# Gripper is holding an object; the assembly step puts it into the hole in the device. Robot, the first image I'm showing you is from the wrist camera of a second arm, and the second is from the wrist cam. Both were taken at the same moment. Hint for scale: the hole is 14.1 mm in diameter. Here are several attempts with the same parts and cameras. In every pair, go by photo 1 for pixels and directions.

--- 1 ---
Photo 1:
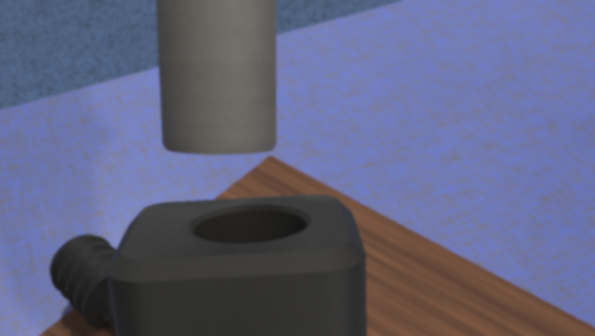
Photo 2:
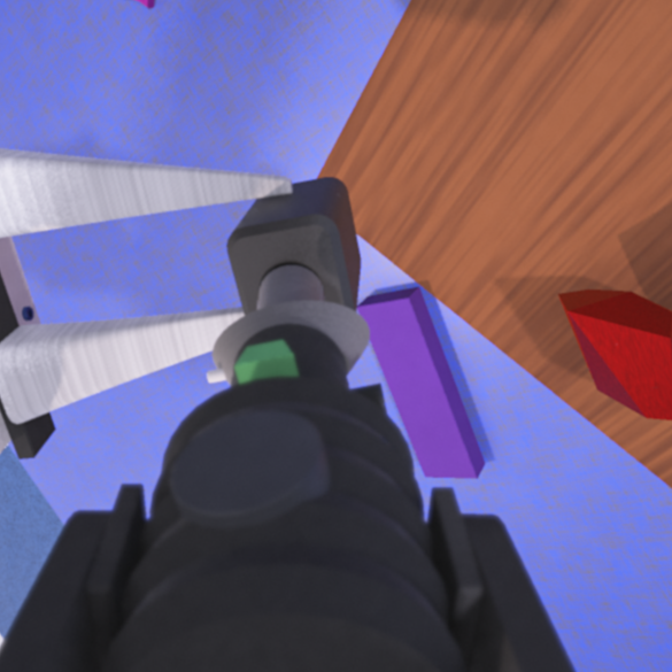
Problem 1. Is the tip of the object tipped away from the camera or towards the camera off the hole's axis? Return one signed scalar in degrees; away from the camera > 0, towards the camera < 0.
-6
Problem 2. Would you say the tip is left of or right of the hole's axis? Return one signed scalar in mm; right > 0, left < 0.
-2.9
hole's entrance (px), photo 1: (250, 222)

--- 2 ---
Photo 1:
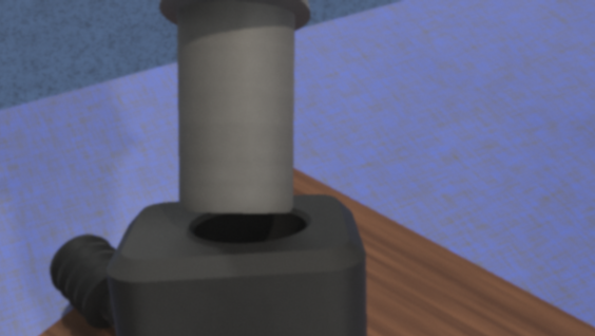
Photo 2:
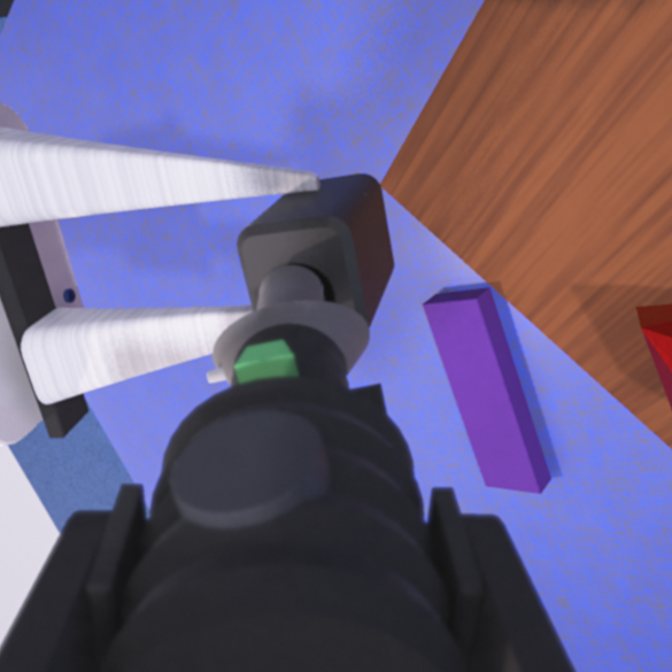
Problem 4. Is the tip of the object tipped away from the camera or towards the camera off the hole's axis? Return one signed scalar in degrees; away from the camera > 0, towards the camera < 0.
-15
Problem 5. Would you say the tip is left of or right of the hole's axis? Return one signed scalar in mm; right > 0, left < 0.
-1.6
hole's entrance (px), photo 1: (250, 222)

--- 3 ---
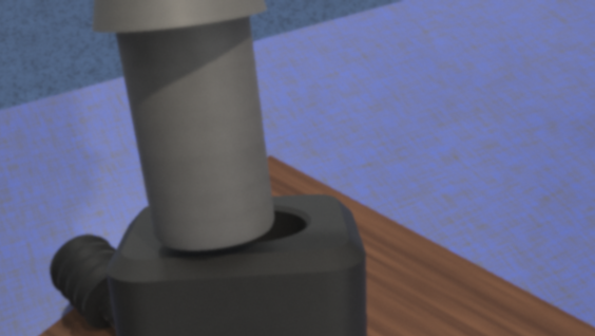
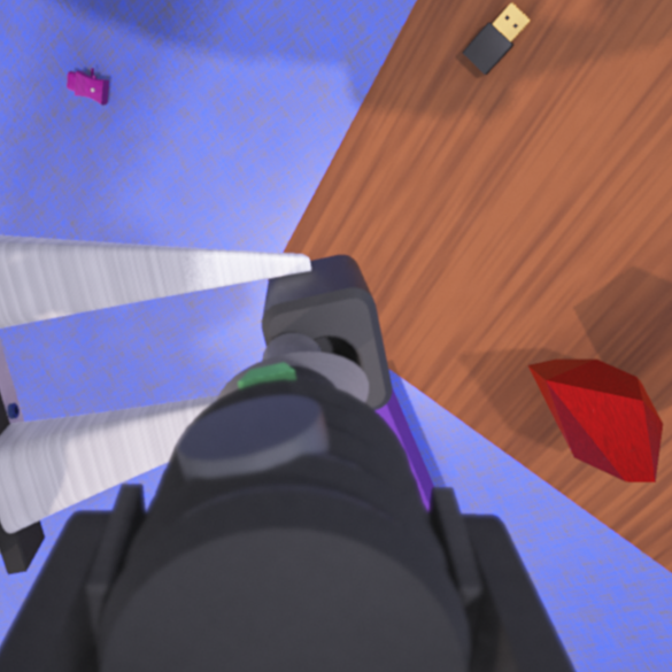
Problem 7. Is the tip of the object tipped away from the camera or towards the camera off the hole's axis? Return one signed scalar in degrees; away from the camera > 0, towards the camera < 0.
-1
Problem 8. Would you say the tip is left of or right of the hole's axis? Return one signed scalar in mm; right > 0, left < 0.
-4.2
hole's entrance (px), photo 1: (250, 222)

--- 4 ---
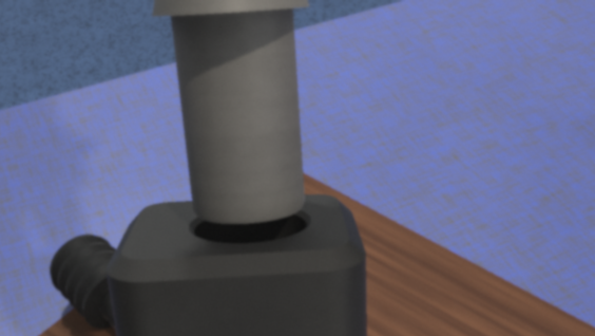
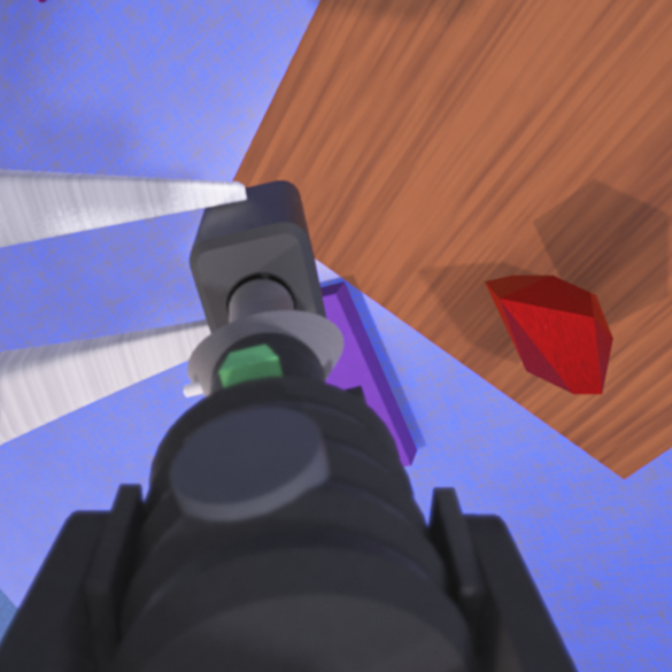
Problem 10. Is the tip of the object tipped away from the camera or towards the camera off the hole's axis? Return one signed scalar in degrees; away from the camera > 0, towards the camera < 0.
-3
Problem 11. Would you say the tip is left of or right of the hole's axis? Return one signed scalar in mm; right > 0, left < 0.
0.1
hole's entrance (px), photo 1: (250, 222)

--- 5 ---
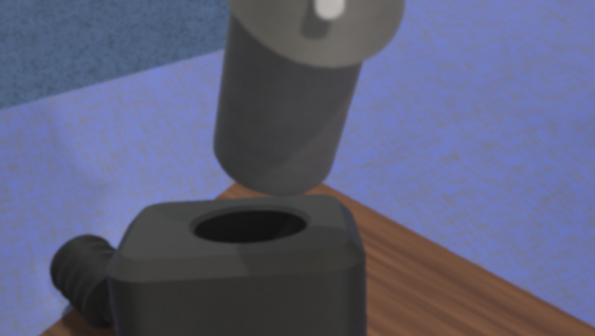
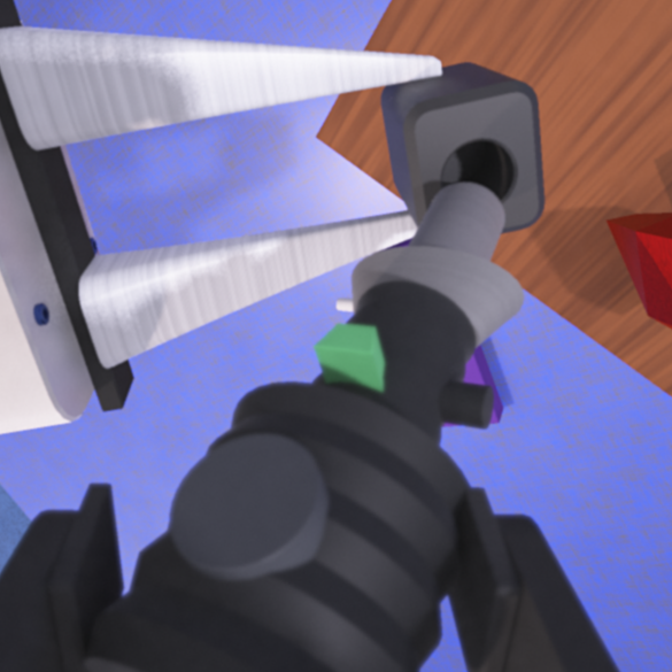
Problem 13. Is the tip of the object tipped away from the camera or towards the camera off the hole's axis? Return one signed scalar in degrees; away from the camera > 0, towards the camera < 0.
30
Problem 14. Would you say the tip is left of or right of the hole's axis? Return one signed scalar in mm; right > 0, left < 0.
3.3
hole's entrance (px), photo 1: (250, 222)
